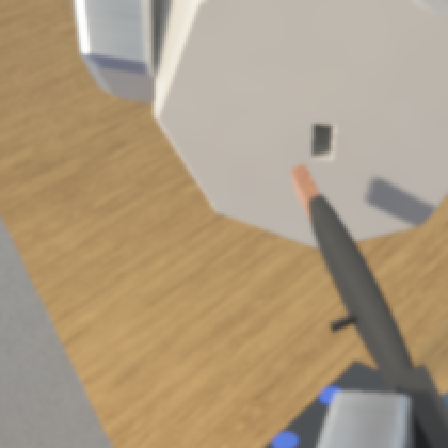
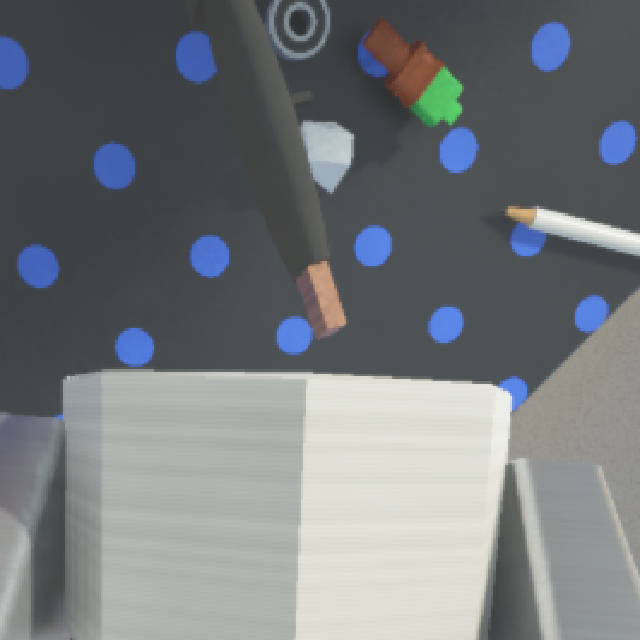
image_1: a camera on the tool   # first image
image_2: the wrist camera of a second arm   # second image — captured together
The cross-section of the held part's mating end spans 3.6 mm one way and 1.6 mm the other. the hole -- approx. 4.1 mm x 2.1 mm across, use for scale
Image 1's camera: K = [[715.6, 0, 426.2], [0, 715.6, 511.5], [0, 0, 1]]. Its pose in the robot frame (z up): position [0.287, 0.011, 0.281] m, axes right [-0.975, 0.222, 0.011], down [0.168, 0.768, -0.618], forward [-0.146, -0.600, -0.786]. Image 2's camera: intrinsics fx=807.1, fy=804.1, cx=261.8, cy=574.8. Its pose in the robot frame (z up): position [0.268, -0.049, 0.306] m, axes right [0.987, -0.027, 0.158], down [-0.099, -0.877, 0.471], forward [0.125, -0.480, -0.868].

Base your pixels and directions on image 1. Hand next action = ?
Tilt the held part's rear end 21° left and 5° closer to the camera, pivoting on its tip. Twist it 11° clockwise, as seen from its rear end. Move the held part 2.7 mm right and 0.6 mm closer to the camera. Then push it straight in.
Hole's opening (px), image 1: [323, 142]
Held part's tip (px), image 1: [299, 178]
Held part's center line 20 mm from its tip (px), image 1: [381, 337]
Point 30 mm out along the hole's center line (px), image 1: [340, 389]
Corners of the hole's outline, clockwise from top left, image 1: [314, 124], [334, 126], [331, 159], [312, 158]
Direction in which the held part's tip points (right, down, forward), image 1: [-0.44, -0.87, 0.21]
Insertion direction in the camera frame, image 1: [-0.10, -0.93, 0.36]
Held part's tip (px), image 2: [330, 331]
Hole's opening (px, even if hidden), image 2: [296, 385]
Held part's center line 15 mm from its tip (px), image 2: [267, 138]
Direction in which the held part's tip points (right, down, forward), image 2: [0.33, 0.93, 0.14]
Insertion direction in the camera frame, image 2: [-0.03, 0.98, 0.19]
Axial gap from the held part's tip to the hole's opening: 4.2 mm
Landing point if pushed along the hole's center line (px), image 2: [328, 387]
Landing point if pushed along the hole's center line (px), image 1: [298, 147]
